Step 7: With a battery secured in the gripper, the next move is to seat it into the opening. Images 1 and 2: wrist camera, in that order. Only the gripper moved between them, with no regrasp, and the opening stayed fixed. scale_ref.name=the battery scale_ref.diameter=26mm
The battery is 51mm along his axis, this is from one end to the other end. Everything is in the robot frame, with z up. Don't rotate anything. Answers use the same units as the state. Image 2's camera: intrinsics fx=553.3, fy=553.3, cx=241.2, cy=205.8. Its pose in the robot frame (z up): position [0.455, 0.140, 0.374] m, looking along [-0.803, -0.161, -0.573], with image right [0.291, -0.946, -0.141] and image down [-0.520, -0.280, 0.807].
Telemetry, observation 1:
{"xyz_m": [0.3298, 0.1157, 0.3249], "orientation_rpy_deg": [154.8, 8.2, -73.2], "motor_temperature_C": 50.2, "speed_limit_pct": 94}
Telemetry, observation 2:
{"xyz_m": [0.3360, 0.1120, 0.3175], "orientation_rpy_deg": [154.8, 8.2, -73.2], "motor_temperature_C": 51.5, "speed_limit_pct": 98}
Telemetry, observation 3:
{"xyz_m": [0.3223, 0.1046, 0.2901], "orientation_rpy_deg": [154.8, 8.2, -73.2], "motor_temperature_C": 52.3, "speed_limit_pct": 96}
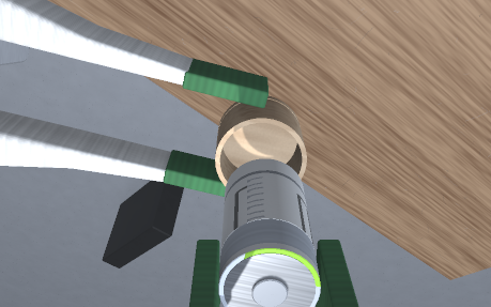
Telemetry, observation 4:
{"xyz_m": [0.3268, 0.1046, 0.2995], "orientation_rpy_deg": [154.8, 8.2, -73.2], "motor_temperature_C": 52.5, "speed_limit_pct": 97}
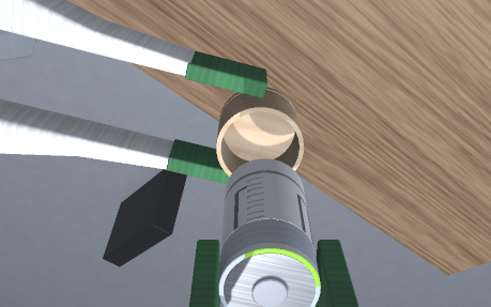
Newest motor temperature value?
52.5 C

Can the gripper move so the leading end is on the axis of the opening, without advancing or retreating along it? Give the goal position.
[0.3316, 0.1073, 0.2972]
